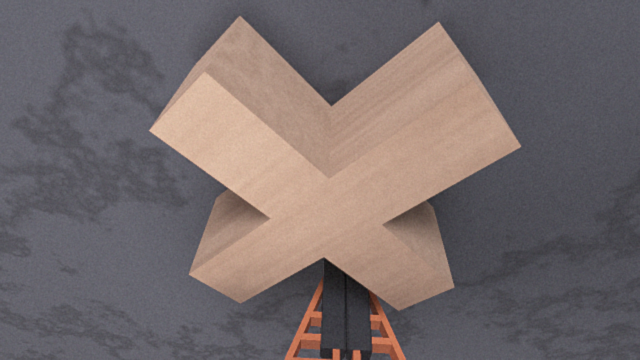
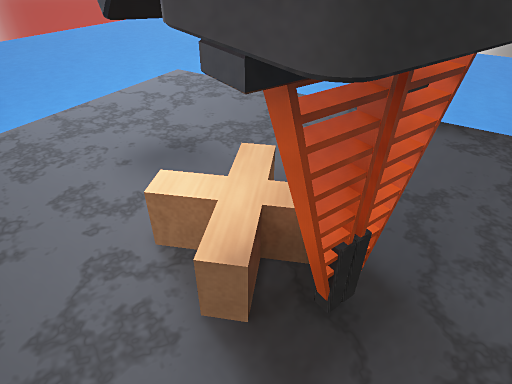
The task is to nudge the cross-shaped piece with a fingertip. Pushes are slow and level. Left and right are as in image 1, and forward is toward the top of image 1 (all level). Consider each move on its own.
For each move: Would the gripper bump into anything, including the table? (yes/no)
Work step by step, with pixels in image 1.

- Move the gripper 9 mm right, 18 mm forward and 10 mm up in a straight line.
Path of the gripper's tip: (344, 265) to (373, 258)
Height above the table: 5 mm to 15 mm
After 13 mm, a finger hits the cross-shaped piece at (394, 282).
Answer: yes

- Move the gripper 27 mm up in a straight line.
Path of the gripper's tip: (344, 265) to (345, 333)
Height above the table: 5 mm to 32 mm
Nothing is in the way.
Answer: no

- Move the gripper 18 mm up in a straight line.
Path of the gripper's tip: (344, 265) to (345, 309)
Height above the table: 5 mm to 23 mm
Nothing is in the way.
Answer: no
